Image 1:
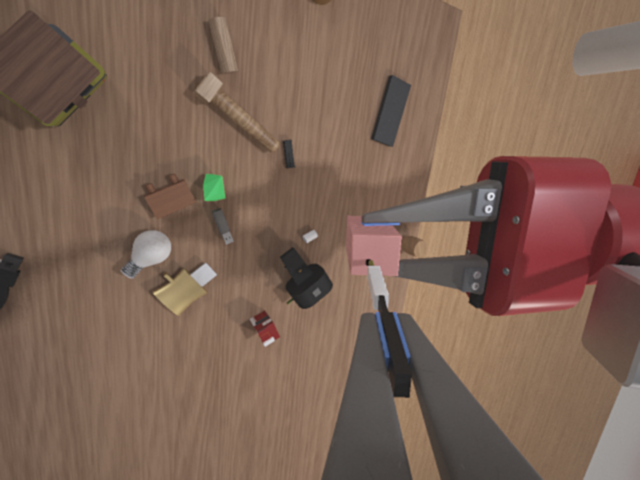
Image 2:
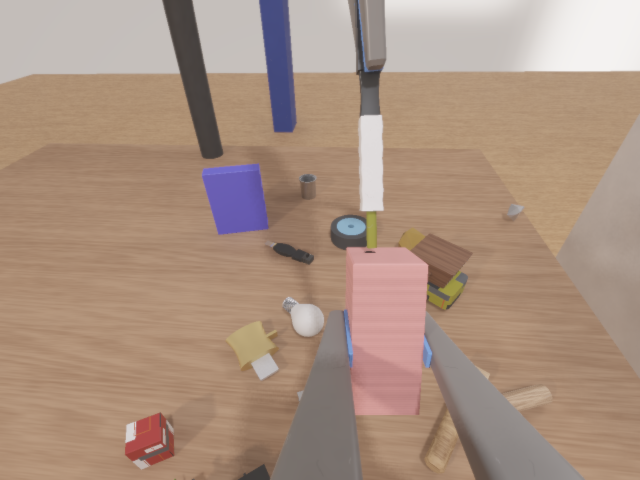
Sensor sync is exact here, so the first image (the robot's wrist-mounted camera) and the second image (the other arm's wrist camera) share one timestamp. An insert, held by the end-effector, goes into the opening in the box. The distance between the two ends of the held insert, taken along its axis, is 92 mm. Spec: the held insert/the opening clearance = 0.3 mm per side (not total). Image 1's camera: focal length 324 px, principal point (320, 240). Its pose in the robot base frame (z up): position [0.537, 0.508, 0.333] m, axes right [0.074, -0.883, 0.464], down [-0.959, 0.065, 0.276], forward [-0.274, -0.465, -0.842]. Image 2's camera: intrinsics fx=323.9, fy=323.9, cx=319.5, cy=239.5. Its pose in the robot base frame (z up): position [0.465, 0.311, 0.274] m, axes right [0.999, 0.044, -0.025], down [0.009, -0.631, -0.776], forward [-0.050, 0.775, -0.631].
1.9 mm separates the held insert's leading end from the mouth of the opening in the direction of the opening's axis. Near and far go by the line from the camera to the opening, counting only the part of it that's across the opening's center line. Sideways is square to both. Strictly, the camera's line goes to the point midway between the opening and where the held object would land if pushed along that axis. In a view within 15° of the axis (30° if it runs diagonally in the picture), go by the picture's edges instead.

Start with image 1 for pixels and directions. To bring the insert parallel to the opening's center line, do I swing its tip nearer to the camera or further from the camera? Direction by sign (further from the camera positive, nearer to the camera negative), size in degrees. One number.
1

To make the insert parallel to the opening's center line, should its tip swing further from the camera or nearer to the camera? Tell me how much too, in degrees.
1 degree further

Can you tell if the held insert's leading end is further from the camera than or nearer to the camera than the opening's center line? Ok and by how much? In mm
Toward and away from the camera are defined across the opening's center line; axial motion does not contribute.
0.0 mm

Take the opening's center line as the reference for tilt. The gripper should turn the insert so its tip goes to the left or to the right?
So the tip goes to the left.

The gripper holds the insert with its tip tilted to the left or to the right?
The tip is tilted to the right.

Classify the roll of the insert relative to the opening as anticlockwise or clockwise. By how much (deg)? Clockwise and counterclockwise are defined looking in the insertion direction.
Unclear from this view: somewhere between 8 degrees clockwise and 28 degrees anticlockwise. I'd look again from closer, or from another side.

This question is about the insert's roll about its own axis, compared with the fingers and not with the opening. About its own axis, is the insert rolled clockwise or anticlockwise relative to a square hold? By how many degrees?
Hard to tell from this view: probably between 14 degrees clockwise and 22 degrees anticlockwise. I'd look again from closer, or from another side.

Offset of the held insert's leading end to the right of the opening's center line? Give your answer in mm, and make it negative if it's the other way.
1.3

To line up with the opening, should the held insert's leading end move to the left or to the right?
Left
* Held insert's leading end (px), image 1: (371, 262)
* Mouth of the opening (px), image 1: (368, 262)
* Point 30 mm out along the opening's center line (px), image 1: (375, 284)
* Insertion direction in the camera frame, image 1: [0.03, -0.27, 0.96]
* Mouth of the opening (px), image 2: (369, 252)
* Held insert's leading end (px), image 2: (371, 247)
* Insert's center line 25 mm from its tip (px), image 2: (370, 176)
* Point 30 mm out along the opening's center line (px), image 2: (372, 167)
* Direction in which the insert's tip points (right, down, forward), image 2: [0.04, 0.99, 0.15]
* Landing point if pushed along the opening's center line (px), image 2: (371, 252)
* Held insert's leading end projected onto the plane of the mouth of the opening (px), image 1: (370, 261)
